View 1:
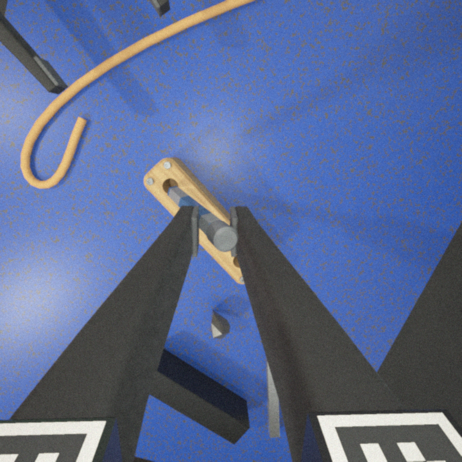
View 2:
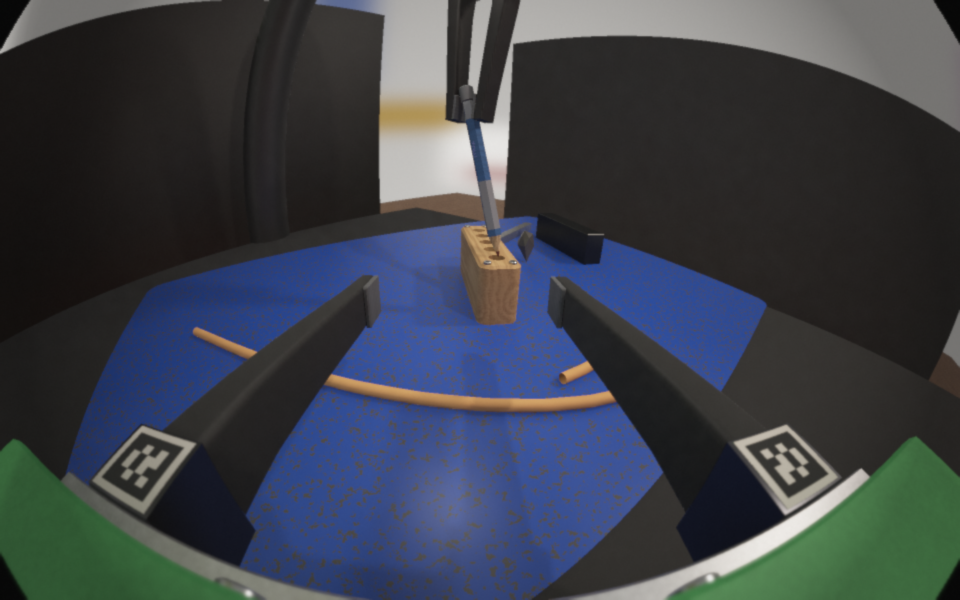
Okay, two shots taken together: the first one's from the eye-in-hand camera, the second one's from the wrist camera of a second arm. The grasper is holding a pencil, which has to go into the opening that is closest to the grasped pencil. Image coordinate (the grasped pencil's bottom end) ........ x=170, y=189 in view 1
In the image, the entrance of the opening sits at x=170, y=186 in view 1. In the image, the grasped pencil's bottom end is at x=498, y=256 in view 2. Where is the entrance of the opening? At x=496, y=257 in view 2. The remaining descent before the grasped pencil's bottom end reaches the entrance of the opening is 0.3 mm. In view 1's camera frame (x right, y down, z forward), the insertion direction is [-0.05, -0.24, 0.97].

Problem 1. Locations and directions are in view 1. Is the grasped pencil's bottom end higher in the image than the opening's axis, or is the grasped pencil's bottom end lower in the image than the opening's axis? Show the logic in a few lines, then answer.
Leading end at x=170, y=189, opening at x=170, y=186
Gap along the axis ≈ 0.3 mm
Pushed straight in, it lands at x=170, y=189
Its miss has a component of 3.1 px toward the bottom of the picture
Scale that way ≈ 1.45 px/mm
Offset = 3.1 / 1.45 = 2.1 mm
So: lower
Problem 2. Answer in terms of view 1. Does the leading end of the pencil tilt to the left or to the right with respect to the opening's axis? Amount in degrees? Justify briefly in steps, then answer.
Leading end at x=170, y=189
50 mm back along its center line: x=186, y=203
If it were straight, that would be at x=158, y=200
The difference has a component of 27.3 px to the right
At about 1.85 px/mm, that's 27.3 / 1.85 = 14.8 mm
Its back end leans asin(14.8 / 50) = 17° that way, so its leading end points to the left
So: left, 17°
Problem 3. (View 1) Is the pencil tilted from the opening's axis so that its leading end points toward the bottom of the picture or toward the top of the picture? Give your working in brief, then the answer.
Leading end at x=170, y=189
50 mm back along its center line: x=186, y=203
If it were straight, that would be at x=158, y=200
The difference has a component of 4.4 px toward the bottom of the picture
At about 1.82 px/mm, that's 4.4 / 1.82 = 2.4 mm
Its back end leans asin(2.4 / 50) = 3° that way, so its leading end points toward the top of the picture
So: up
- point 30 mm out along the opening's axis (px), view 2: x=499, y=212
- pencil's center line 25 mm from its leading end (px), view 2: x=491, y=219
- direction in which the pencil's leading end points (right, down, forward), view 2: [0.18, 0.95, 0.24]
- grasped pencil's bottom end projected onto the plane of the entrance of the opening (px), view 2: x=498, y=256
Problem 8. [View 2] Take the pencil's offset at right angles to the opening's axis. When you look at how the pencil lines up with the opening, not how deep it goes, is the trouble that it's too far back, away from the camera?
Yes
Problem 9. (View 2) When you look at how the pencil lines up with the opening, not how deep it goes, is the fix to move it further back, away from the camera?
No
